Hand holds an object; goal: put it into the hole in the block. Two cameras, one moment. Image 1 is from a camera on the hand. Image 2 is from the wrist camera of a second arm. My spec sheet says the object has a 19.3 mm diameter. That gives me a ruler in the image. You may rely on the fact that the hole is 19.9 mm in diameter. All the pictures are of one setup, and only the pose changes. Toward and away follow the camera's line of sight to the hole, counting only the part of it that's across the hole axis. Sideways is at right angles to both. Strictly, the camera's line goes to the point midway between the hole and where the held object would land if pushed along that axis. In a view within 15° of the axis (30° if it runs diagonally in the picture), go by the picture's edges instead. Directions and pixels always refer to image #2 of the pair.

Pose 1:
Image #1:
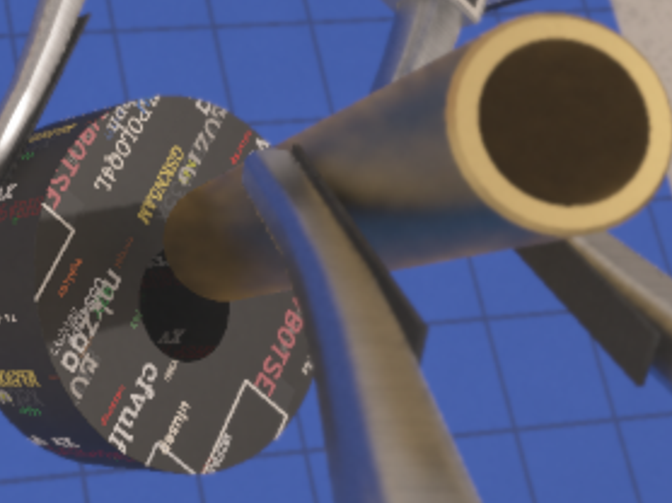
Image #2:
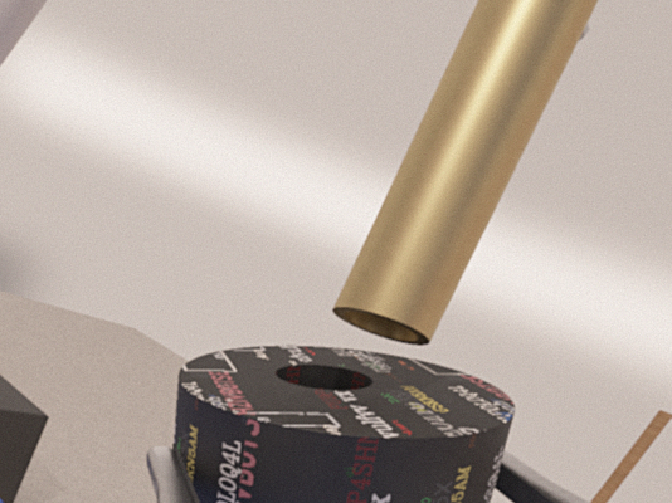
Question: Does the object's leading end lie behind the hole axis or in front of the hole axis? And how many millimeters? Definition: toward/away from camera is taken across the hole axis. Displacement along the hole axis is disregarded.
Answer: In front, 3 mm
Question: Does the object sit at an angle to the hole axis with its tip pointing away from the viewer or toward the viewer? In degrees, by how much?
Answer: Toward, 23°
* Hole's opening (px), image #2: (323, 376)
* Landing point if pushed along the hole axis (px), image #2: (368, 385)
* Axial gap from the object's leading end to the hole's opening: 12 mm

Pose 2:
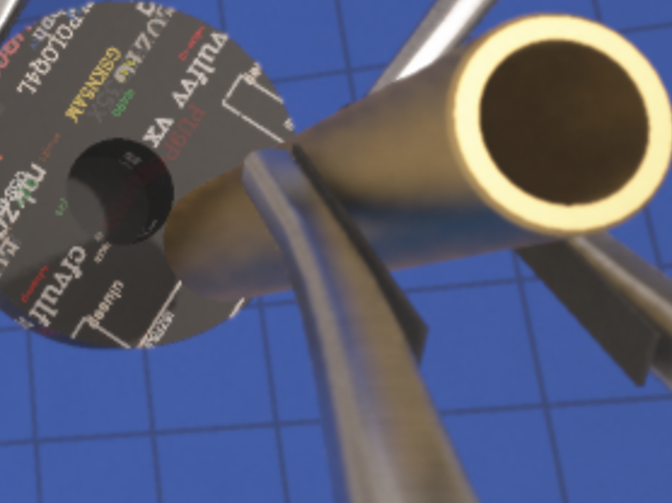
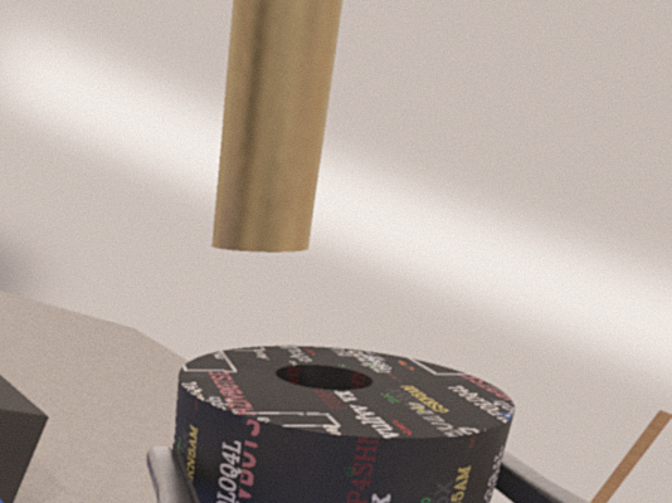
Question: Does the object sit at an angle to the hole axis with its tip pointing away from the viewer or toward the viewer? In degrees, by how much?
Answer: 0°
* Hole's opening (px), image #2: (323, 376)
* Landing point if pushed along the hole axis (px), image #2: (245, 371)
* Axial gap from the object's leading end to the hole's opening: 26 mm
